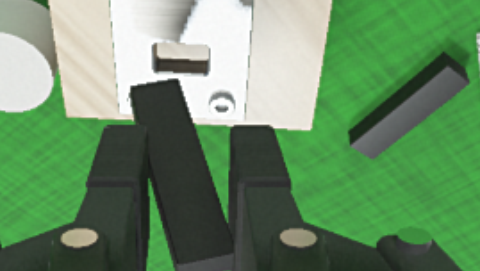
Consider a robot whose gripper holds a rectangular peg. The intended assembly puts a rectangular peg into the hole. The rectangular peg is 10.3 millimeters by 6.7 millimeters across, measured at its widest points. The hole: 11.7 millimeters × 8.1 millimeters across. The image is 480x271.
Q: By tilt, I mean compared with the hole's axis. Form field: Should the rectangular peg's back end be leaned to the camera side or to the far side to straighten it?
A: The back end should be leaned 4.4° to the camera side.
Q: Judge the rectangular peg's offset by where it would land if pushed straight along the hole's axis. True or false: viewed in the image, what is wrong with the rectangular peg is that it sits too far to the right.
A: False
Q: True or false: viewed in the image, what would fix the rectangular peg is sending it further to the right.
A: True
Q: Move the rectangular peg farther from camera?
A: No
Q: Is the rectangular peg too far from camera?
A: Yes
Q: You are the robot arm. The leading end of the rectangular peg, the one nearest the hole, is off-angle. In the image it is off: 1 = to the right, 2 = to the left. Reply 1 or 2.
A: 2
